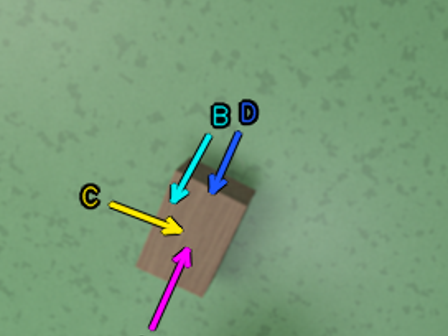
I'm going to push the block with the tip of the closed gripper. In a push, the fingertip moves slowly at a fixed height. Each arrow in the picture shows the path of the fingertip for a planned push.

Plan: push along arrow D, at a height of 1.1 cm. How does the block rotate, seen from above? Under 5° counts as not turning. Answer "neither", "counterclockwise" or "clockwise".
neither
